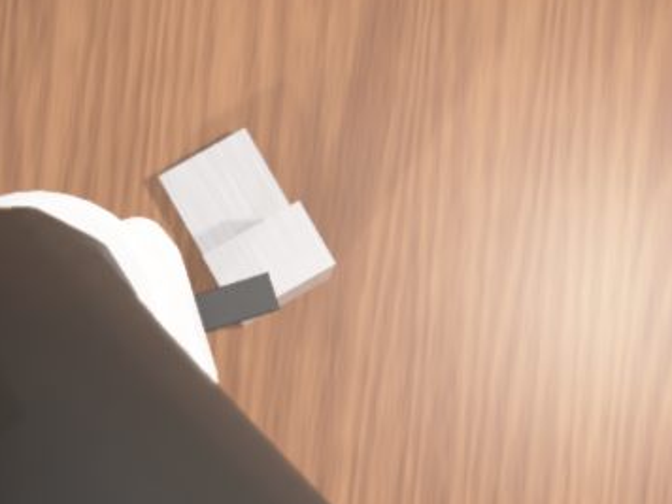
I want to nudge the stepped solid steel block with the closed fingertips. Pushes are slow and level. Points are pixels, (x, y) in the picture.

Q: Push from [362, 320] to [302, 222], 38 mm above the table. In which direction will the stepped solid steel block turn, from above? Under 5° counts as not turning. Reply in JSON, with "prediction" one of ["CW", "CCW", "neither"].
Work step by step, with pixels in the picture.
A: In the picture, it goes mostly up.
The center of mass is at [259, 250].
The push's line passes right of the center of mass.
Pushing up, right of the center of mass, turns it counterclockwise.
Answer: {"prediction": "CCW"}
